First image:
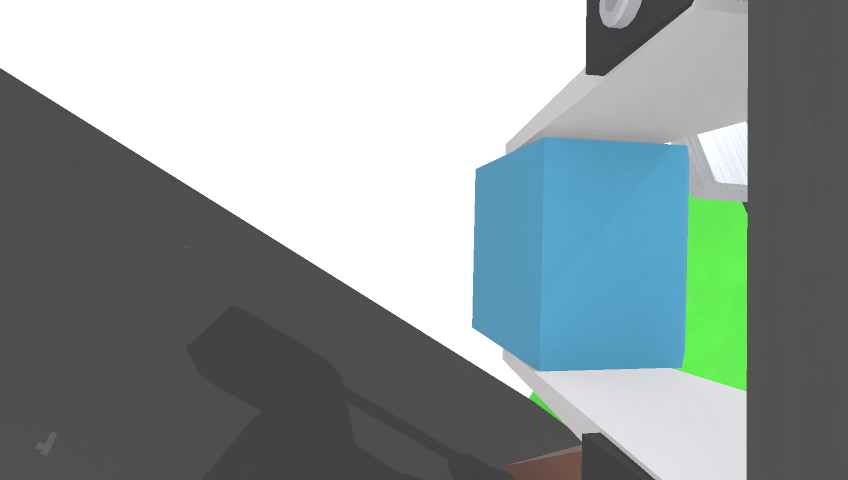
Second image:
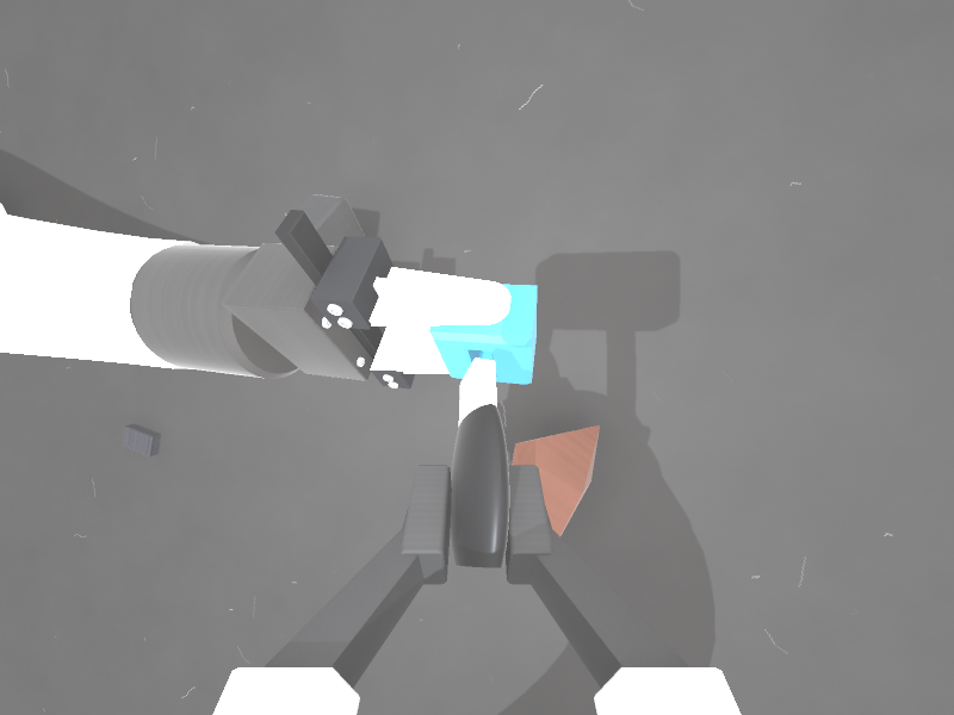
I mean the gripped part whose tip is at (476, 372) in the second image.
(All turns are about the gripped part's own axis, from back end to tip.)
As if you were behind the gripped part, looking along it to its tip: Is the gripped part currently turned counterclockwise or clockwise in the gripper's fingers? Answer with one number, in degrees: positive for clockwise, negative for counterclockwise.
17
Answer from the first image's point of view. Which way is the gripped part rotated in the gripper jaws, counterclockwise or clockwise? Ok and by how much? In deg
17 degrees counterclockwise
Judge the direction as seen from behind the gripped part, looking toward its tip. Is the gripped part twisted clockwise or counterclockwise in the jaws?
Clockwise
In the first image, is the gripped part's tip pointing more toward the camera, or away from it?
Toward
